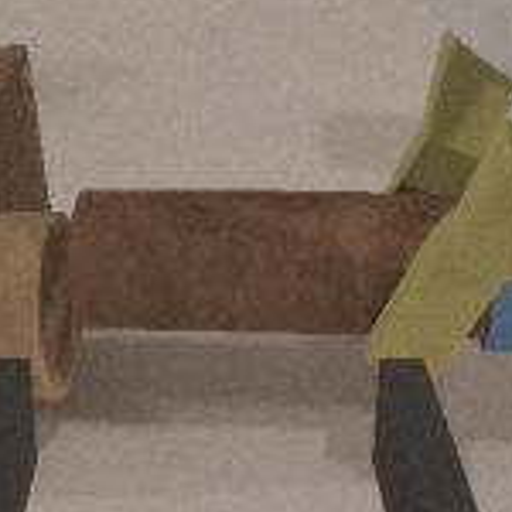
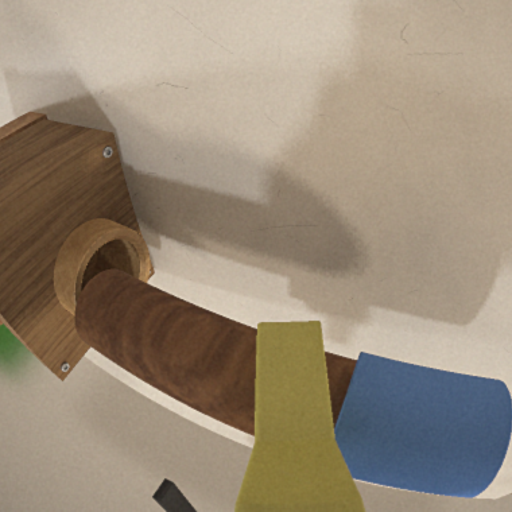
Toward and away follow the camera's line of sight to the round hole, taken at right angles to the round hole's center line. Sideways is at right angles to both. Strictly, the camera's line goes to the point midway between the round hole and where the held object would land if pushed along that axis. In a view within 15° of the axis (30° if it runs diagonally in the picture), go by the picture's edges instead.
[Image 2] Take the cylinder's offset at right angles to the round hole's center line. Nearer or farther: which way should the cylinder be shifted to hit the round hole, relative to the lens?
Farther
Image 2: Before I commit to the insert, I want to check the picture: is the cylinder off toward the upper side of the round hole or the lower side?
It's off toward the lower side in the picture.
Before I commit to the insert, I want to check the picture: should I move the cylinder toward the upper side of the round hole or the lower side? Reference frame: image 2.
Move it toward the upper side in the picture.
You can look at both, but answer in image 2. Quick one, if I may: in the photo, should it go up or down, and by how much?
Up, 11.1 mm
